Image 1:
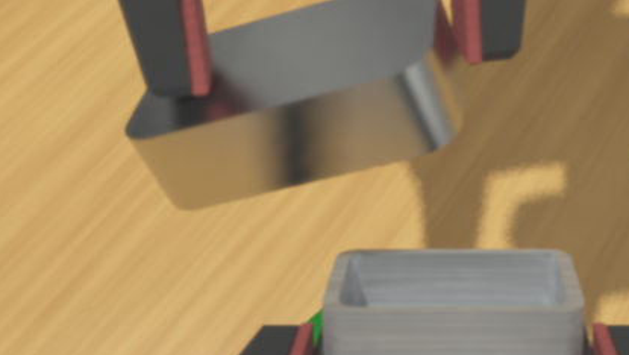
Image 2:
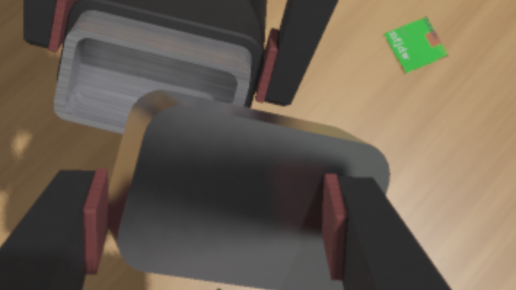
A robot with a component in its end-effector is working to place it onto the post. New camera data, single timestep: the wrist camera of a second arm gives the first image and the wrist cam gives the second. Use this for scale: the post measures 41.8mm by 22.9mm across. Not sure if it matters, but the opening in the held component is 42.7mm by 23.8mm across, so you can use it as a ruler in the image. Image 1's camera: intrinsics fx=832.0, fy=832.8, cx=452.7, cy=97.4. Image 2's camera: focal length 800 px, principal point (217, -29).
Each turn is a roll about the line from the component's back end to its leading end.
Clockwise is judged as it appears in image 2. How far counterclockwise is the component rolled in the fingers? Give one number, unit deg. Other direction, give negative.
-14
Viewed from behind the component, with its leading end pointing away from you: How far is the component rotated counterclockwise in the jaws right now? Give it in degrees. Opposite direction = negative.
-14
